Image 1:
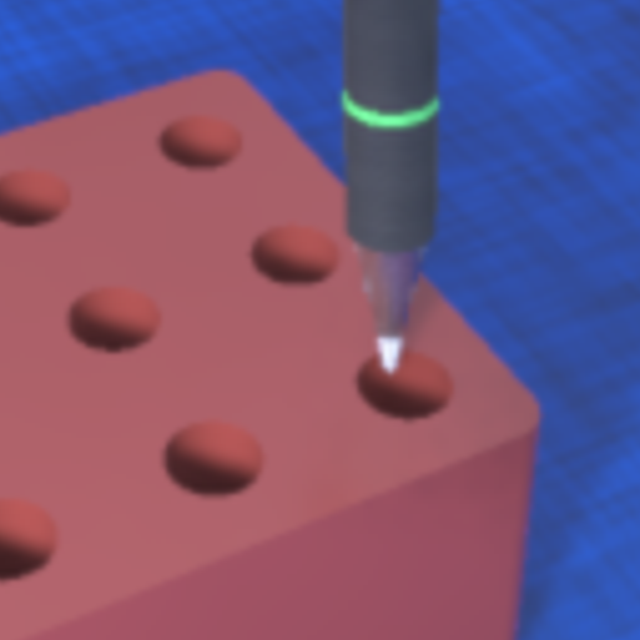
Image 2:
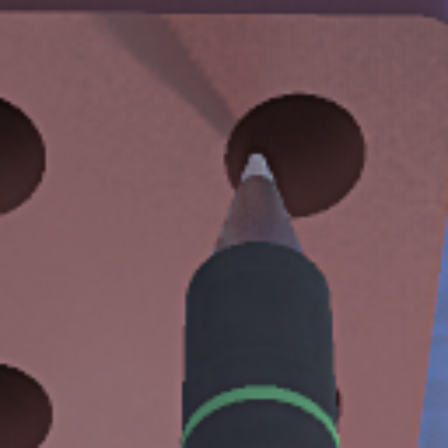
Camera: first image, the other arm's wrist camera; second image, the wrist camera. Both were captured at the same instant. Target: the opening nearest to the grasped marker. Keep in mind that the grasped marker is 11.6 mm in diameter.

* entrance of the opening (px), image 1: (404, 384)
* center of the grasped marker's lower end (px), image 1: (390, 366)
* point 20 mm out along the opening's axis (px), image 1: (413, 261)
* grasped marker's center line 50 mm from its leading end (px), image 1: (391, 28)
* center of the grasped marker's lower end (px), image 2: (256, 159)
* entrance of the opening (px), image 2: (295, 157)
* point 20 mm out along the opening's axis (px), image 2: (322, 289)
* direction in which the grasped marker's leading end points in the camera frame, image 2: [-0.04, -0.70, 0.71]
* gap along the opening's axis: 0 mm
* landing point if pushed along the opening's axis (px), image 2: (256, 157)
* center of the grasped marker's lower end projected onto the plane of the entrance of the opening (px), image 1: (390, 367)

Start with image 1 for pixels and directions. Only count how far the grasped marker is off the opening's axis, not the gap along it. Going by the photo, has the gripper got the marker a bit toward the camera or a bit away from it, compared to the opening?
A bit away from the camera, 3 mm.

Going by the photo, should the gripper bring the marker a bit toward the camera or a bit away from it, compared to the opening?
A bit toward the camera, 3 mm.

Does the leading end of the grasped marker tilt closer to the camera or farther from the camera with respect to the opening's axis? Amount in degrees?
closer, 4 deg

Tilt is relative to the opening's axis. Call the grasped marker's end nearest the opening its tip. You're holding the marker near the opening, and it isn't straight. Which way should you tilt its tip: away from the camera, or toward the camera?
away

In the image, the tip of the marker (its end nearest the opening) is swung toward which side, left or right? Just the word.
right

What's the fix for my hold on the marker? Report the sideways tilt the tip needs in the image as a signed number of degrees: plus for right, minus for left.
-3°

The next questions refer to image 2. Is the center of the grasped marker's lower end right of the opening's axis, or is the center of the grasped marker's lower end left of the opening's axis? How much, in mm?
left, 3 mm

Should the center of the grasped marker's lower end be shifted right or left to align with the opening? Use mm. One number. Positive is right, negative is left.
3

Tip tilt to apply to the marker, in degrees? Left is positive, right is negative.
+5°

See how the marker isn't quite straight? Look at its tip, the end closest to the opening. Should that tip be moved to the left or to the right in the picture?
Left
